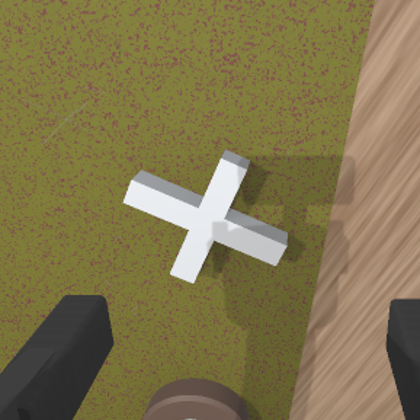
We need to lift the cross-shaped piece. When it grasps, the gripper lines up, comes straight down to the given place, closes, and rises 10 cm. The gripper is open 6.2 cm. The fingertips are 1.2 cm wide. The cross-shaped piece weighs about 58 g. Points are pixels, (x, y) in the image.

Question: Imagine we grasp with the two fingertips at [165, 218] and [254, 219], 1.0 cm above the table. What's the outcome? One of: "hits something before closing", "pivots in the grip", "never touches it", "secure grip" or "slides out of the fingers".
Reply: hits something before closing
